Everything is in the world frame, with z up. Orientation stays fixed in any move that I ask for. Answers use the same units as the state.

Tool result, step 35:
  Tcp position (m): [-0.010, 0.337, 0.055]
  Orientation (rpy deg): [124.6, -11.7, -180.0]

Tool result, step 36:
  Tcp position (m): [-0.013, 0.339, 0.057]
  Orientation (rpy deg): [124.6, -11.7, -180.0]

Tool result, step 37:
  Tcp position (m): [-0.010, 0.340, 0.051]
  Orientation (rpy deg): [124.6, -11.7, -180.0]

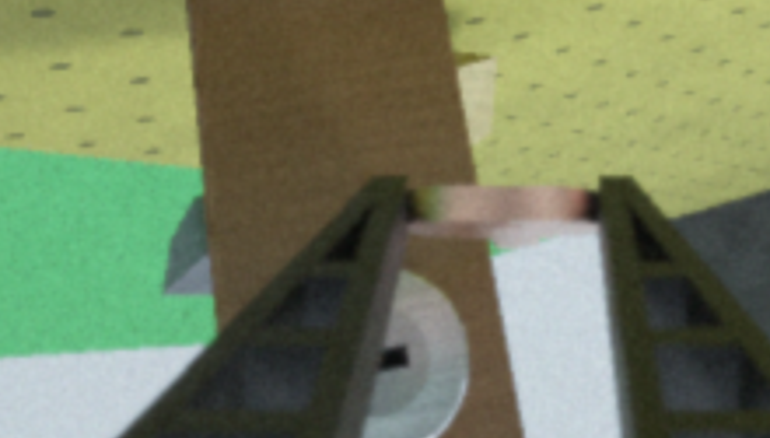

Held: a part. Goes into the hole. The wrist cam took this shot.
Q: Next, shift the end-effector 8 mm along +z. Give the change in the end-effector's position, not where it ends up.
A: [0.000, 0.000, 0.008]
